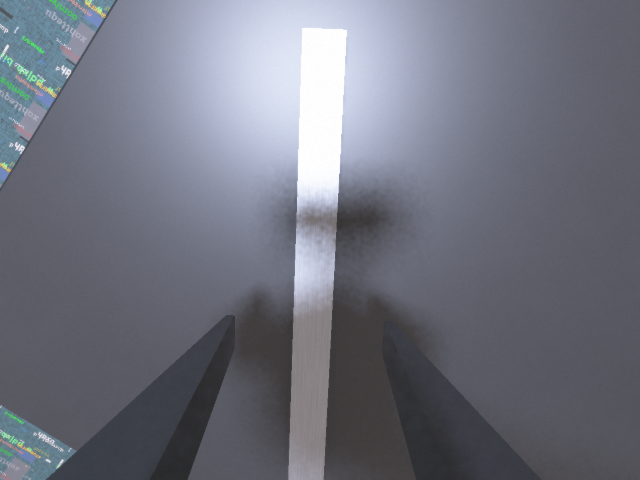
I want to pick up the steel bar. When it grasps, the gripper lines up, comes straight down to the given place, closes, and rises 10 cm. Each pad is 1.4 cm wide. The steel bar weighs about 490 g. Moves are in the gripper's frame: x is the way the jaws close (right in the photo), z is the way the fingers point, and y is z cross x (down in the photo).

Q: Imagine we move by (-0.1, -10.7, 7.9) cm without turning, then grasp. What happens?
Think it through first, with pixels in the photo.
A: Open fingertips: (260, 62) and (373, 67)
Their height above the table: 0.3 cm
Way in: clear.
The fingers overlap it by 0.9 cm from their tips.
Width at the pads: 2.0 cm
Once gripped, the pads press on it head-on.
Weight: about 490 g
Center of mass: (314, 280), 11.1 cm horizontally from the middle of where it's gripped
That's more twist than the pads can resist.
Answer: It swings in the fingers, since they grip too far from its center of mass.

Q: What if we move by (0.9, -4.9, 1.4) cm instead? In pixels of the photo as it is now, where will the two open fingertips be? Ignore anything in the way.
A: (265, 198) and (410, 204)

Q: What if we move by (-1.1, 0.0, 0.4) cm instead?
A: (209, 323) and (353, 329)

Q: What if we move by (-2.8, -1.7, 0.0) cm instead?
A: (158, 284) and (311, 289)

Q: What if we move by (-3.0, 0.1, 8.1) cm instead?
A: (205, 268) and (307, 272)

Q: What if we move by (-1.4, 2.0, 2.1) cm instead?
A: (209, 352) and (339, 357)

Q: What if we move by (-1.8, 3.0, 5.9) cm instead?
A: (220, 336) and (328, 340)

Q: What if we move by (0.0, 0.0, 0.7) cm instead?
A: (237, 323) and (380, 328)

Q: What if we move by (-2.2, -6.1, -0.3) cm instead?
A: (168, 164) and (332, 170)
